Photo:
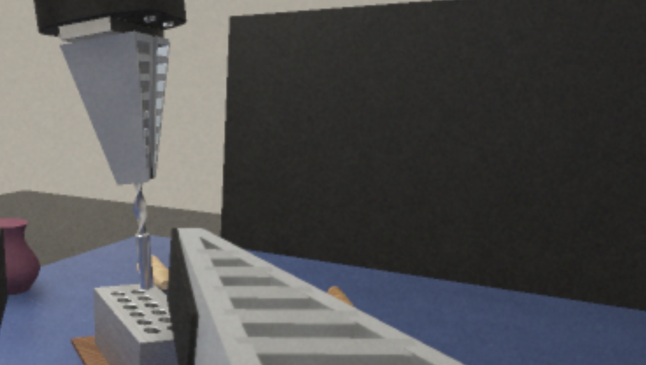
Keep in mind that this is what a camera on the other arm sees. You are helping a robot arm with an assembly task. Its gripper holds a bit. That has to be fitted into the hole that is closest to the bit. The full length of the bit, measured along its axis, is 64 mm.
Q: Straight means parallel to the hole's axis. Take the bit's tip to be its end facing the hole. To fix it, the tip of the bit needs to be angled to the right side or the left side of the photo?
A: It needs to be angled to the left side.
